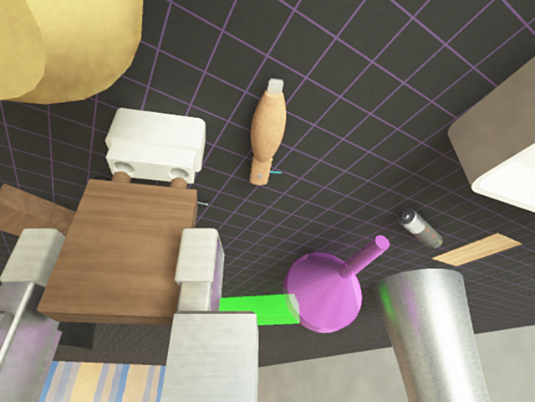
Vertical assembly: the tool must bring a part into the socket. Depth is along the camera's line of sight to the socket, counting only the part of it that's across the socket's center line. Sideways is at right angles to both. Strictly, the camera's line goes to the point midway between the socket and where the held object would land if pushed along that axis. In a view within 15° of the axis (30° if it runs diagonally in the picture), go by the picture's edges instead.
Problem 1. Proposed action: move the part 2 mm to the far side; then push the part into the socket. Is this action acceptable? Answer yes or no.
Yes. It's already straight, so go ahead.
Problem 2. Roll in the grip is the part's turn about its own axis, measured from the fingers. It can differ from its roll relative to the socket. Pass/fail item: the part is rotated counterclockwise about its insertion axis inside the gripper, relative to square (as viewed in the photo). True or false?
False
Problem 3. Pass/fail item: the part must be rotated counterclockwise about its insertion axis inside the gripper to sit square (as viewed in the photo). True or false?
True
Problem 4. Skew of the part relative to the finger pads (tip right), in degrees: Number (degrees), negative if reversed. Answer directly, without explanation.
-0.1
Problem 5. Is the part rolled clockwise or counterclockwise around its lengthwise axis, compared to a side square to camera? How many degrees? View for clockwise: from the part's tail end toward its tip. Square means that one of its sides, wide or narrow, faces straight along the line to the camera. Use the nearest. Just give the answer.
16.2° counterclockwise
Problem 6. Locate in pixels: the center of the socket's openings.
(151, 171)
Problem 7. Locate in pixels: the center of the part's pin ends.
(151, 178)
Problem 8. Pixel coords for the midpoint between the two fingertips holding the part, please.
(132, 242)
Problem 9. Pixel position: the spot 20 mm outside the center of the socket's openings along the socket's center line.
(139, 219)
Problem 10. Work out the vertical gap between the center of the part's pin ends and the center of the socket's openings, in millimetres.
4
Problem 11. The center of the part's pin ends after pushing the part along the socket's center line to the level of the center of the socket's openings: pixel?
(154, 168)
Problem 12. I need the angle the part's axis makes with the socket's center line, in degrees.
0.8
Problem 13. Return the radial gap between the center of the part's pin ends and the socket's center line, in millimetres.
2
